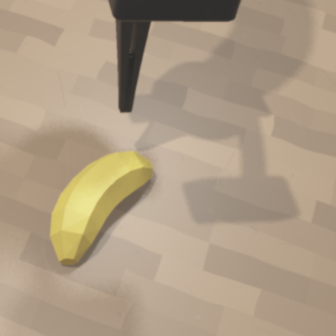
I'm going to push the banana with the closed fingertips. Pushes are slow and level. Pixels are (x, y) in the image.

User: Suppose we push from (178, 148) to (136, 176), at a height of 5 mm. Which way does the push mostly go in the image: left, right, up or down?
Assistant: left

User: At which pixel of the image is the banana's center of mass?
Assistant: (97, 196)

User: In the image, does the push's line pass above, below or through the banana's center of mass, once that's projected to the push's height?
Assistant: Through it

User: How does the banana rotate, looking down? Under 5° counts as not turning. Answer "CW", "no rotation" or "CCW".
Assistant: no rotation
